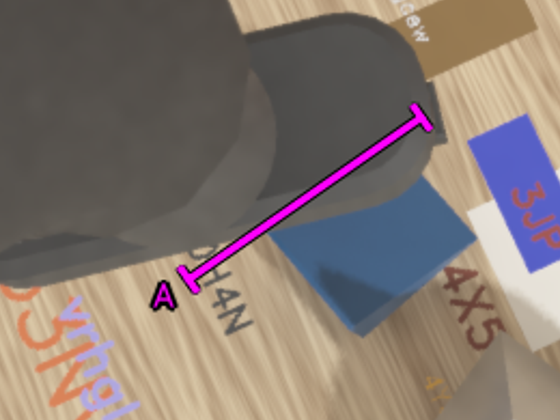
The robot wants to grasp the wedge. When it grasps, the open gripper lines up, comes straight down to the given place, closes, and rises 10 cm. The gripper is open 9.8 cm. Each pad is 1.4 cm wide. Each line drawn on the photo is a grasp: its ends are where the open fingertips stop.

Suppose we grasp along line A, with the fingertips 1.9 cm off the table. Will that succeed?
No.
